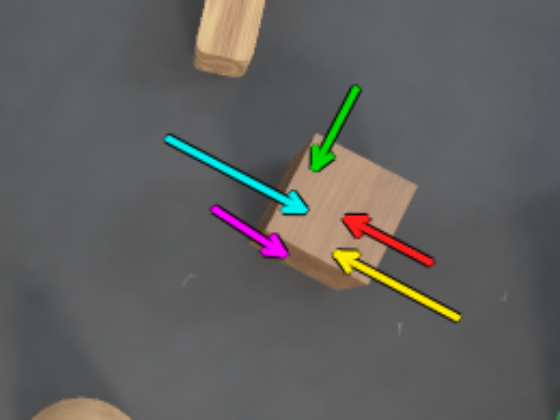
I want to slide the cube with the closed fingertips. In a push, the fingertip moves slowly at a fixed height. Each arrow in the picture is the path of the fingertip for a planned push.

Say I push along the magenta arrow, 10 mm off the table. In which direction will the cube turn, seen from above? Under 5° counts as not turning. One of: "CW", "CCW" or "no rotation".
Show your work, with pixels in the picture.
The push goes from (214, 209) to (283, 253).
In the picture, it goes mostly right.
The center of mass is at (326, 216). Projected to the push's height, it's at (319, 220).
The push's line passes below the center of mass.
Pushing right, below the center of mass, turns it counterclockwise.
Answer: CCW
